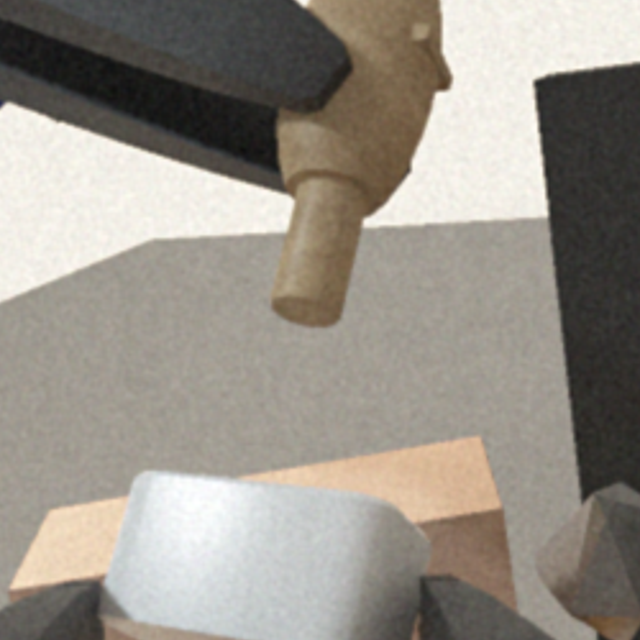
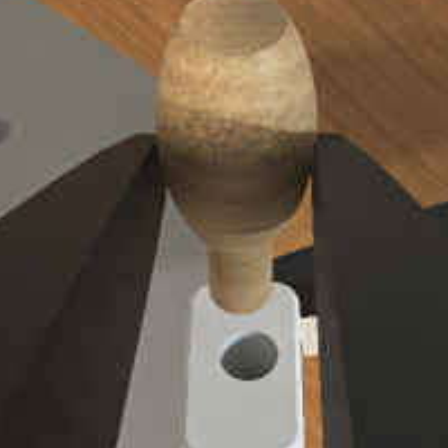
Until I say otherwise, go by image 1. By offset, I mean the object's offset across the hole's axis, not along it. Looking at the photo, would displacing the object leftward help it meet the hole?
No
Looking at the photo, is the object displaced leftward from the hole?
Yes
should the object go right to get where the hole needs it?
yes
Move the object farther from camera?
No
